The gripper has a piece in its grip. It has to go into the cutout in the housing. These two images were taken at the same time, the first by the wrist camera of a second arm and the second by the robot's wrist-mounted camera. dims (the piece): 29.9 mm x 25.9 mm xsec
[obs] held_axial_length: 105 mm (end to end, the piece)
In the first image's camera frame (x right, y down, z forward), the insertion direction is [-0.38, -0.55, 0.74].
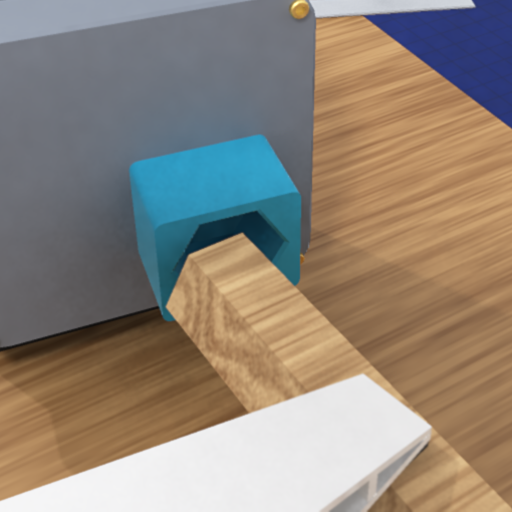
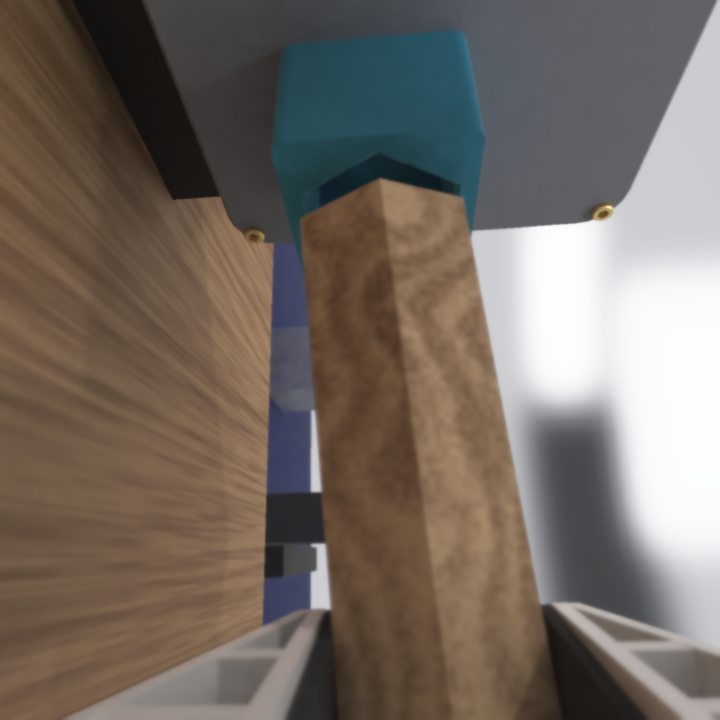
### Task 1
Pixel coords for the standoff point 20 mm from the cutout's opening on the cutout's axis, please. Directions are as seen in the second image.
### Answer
(385, 310)

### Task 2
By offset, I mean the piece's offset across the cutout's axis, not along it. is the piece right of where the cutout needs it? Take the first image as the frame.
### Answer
no

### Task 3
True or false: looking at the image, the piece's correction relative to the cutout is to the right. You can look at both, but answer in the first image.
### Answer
True

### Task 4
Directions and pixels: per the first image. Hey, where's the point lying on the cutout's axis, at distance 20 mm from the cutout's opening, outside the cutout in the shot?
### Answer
(257, 310)

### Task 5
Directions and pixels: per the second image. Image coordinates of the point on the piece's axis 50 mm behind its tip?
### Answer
(422, 534)

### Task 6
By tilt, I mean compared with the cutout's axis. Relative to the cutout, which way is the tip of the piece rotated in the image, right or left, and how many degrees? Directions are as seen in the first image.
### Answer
Left, 12.2 degrees

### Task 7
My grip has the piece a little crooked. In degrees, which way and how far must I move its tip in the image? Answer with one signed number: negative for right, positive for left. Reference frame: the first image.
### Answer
-12.2°

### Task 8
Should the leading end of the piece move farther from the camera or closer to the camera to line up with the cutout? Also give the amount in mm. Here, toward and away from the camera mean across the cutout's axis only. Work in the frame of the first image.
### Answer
Farther, 1.7 mm

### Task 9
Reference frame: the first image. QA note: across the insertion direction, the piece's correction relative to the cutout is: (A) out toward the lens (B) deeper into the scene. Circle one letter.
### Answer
B

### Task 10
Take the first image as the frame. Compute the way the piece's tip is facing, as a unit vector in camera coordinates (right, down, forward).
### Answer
[-0.56, -0.44, 0.70]

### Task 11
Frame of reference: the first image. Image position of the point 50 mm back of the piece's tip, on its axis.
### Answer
(329, 409)

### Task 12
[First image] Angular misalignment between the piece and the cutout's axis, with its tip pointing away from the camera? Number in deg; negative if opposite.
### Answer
0.9

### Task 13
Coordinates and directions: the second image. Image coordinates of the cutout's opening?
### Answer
(381, 222)

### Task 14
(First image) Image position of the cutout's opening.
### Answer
(231, 257)

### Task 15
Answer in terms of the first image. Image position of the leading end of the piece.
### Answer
(217, 282)

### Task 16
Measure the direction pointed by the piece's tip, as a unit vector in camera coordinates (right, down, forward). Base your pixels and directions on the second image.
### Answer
[-0.10, -0.94, 0.31]

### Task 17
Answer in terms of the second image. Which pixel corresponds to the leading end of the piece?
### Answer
(381, 229)

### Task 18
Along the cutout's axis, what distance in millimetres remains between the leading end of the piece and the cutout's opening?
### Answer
7.3 mm

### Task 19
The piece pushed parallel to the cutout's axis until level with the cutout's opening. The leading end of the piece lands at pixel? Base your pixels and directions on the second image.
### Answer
(380, 198)

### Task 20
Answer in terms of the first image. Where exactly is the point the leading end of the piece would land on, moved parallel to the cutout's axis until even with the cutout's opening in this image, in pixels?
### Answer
(209, 263)

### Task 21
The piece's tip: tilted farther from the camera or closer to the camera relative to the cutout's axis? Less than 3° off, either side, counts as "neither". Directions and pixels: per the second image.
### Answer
Closer

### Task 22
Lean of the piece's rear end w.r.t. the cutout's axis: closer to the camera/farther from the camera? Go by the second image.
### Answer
Farther

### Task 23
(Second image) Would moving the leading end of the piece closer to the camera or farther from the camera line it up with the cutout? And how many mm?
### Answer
Farther, 6.0 mm
